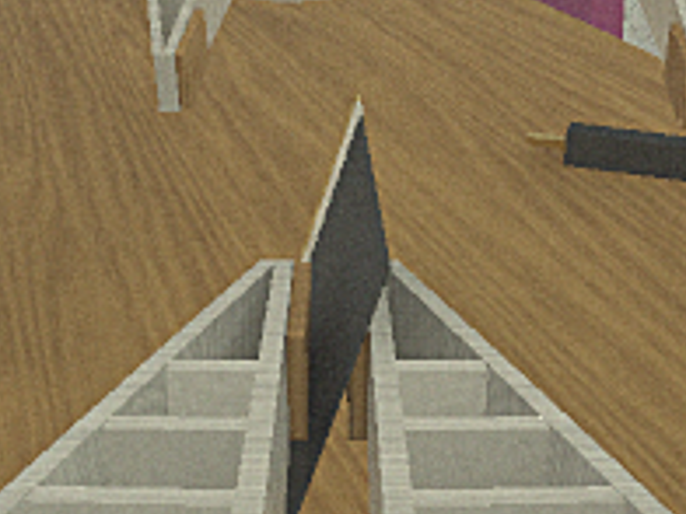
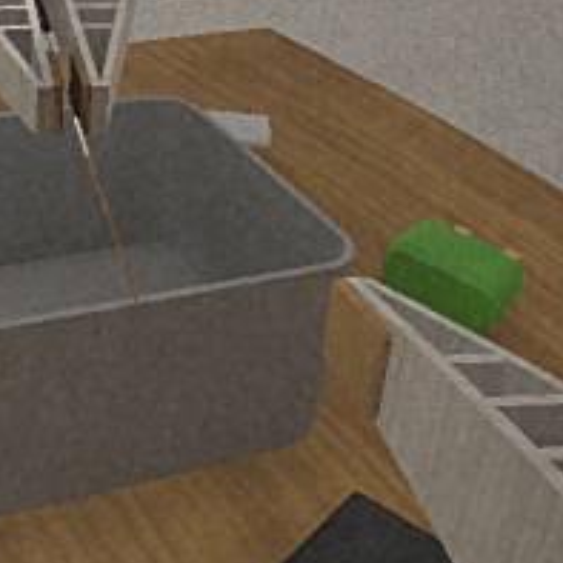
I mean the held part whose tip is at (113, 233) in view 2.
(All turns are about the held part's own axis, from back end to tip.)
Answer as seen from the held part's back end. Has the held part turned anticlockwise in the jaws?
No
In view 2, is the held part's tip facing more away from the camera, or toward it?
Toward
